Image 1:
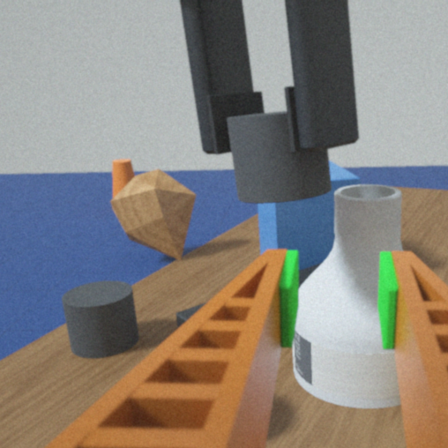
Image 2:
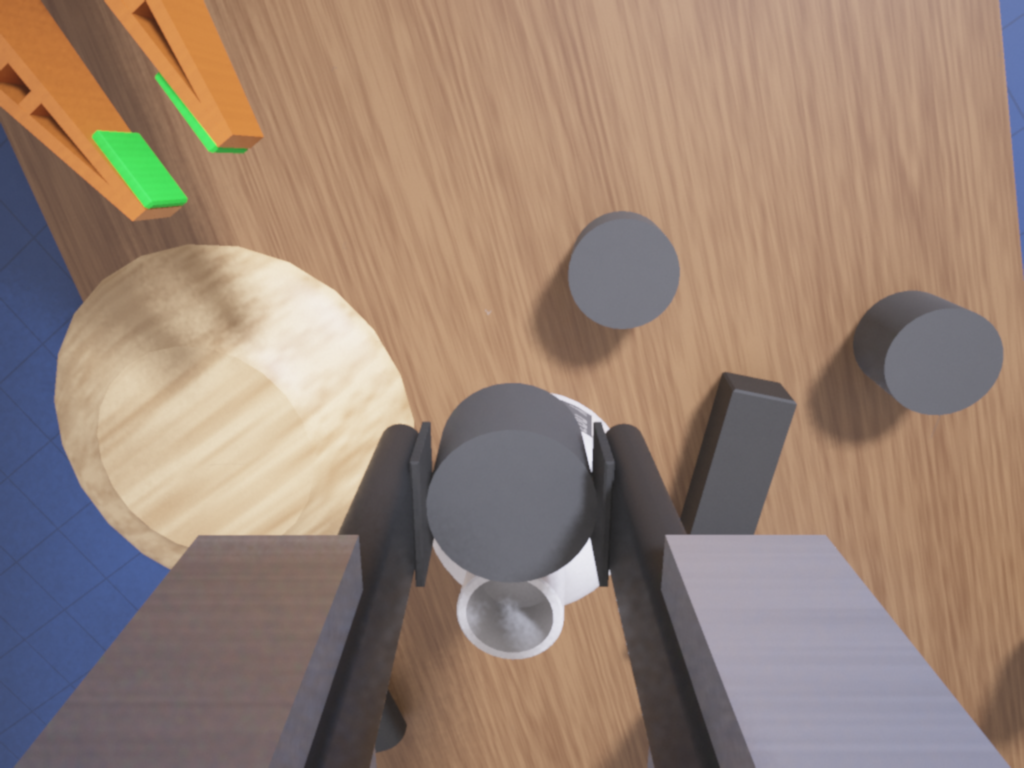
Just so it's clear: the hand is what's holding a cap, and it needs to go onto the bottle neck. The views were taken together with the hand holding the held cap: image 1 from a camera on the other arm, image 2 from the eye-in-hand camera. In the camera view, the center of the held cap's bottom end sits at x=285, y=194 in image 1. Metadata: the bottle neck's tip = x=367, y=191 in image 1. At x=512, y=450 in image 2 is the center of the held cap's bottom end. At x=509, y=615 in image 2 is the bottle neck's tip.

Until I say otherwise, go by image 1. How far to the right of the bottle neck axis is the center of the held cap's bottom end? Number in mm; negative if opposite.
-27.4
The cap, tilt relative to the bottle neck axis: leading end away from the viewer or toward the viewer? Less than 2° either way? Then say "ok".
toward
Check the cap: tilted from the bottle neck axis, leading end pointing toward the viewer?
yes
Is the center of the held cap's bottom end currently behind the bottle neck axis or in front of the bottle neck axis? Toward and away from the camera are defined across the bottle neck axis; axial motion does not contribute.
in front
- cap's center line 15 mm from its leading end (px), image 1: x=279, y=144
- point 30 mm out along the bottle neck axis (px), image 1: x=368, y=107
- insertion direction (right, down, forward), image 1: [0.01, 0.94, 0.33]
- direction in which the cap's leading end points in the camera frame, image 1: [0.09, 0.96, 0.27]
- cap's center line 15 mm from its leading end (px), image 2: x=512, y=484
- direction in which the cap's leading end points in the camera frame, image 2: [0.00, -0.32, 0.95]
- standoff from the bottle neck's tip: 8.0 mm
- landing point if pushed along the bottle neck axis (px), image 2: x=516, y=435
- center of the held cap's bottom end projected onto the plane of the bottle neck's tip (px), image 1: x=286, y=219
